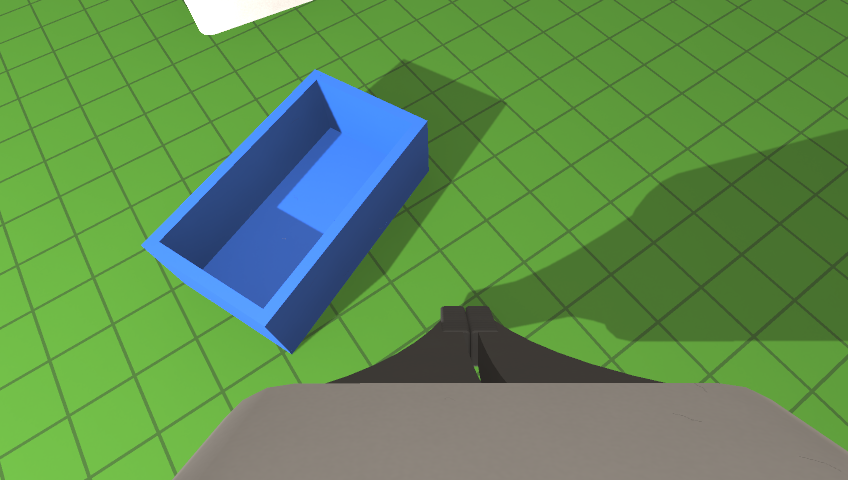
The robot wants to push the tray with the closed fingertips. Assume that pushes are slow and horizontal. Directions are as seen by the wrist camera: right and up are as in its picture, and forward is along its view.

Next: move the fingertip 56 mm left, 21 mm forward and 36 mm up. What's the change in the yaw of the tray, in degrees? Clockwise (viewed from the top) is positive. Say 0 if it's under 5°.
0

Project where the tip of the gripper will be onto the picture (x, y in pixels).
(315, 218)
